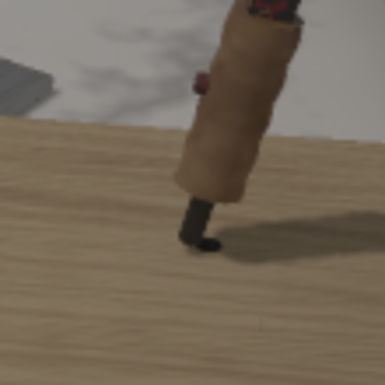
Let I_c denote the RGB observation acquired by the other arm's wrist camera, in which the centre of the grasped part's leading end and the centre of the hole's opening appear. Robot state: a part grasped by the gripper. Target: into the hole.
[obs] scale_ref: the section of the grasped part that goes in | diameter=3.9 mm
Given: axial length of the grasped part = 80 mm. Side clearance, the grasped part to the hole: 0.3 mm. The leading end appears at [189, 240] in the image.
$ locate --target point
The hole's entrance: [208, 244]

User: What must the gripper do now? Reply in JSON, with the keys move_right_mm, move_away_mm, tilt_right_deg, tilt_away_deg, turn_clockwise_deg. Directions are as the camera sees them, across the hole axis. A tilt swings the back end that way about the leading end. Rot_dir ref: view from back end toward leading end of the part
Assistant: {"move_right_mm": 3.1, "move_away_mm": 2.5, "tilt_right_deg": -10, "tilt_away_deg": -4, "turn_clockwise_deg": 0}

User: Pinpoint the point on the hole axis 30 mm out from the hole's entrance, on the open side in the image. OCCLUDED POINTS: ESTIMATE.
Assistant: [232, 78]

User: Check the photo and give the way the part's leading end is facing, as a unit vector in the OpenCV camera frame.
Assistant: [-0.20, 0.82, 0.54]

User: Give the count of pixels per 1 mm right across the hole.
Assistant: 6.2

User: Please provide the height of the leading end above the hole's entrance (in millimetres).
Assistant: 2.1 mm

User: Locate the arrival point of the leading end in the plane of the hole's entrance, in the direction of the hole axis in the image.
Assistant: [187, 250]

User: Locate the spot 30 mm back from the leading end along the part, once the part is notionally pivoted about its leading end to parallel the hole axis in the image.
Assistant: [211, 71]
